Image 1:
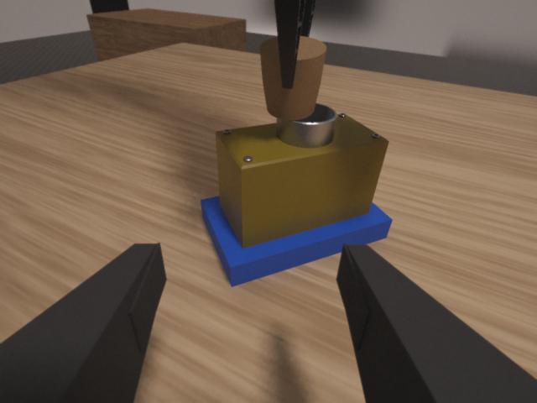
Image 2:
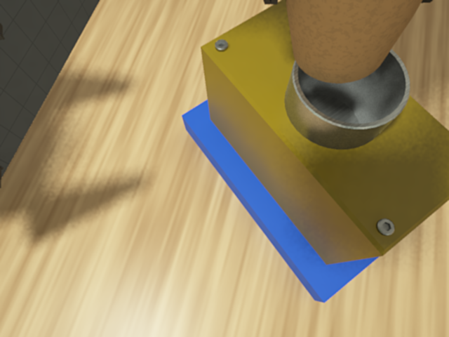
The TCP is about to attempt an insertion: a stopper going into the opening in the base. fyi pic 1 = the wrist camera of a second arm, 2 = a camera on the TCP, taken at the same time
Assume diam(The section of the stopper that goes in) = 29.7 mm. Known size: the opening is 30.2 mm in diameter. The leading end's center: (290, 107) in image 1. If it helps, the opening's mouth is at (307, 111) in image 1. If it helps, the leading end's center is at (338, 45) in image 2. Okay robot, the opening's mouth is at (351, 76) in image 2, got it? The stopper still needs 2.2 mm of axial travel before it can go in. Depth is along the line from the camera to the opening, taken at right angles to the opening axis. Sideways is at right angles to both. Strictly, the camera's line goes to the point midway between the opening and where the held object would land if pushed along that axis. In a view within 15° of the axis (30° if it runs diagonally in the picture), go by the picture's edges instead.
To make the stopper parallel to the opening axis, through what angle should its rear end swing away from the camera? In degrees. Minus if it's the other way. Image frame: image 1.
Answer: 9.1
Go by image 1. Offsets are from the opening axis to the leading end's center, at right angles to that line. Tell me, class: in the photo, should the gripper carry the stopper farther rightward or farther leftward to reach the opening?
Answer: It should carry it farther rightward.
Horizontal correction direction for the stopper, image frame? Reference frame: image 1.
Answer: right
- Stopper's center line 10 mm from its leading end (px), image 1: (291, 90)
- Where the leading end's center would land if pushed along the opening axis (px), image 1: (290, 111)
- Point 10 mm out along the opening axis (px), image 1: (309, 93)
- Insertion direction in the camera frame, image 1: [-0.03, 0.81, 0.59]
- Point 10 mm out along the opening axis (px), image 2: (365, 51)
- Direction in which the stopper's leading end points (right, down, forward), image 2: [0.18, 0.35, 0.92]
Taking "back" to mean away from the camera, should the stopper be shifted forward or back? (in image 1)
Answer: back
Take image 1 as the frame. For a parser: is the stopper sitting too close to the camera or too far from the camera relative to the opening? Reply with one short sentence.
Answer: It is too close to the camera.
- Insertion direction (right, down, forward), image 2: [0.02, 0.34, 0.94]
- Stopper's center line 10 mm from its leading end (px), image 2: (345, 17)
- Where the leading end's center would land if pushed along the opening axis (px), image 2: (336, 51)
